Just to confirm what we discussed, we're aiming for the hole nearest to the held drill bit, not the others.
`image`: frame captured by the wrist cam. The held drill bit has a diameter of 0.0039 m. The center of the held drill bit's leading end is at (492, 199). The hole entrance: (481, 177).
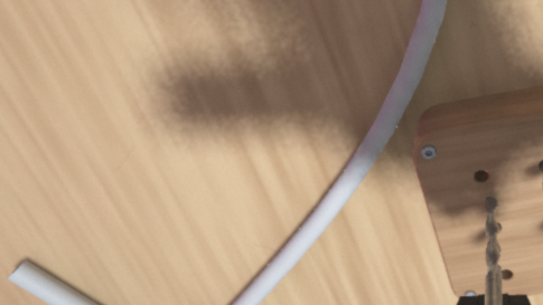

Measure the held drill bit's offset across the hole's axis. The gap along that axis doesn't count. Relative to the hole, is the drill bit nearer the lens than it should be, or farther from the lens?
Farther
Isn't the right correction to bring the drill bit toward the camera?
Yes
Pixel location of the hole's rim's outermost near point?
(481, 170)
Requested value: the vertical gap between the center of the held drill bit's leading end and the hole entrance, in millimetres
2.3
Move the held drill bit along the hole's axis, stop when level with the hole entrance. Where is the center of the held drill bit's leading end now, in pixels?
(492, 194)
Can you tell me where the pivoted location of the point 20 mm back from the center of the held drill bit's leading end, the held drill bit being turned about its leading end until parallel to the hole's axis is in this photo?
(492, 252)
